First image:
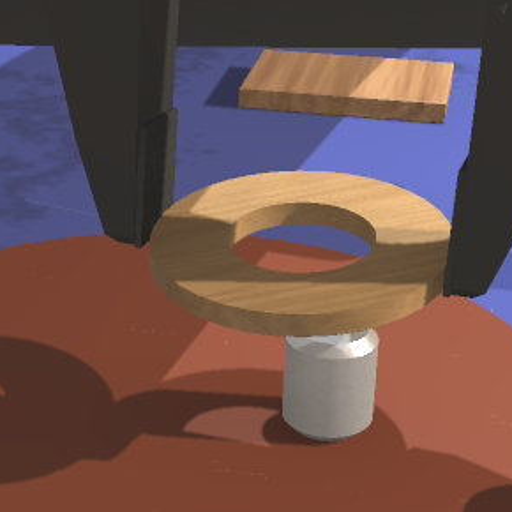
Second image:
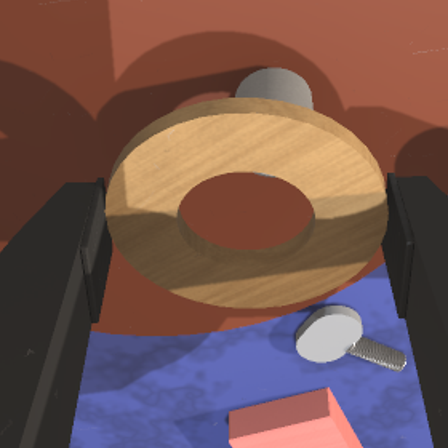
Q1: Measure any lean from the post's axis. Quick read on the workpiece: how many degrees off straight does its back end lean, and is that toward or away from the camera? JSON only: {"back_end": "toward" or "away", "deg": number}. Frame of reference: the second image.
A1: {"back_end": "away", "deg": 5}
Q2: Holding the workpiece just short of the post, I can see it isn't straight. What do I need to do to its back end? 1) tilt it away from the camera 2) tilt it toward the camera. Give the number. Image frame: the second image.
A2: 2
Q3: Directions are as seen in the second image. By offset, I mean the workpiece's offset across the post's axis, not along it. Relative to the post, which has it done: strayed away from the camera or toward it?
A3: away
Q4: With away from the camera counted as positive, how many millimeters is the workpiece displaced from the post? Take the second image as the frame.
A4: 2 mm
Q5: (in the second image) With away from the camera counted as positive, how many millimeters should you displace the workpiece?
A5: -2 mm
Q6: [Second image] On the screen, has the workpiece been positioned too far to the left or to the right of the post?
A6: It has been positioned too far to the left.
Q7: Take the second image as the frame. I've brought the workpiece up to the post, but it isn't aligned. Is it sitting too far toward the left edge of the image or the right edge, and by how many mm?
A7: The left edge, 6 mm
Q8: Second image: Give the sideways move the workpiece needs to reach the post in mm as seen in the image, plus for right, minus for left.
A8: +6 mm
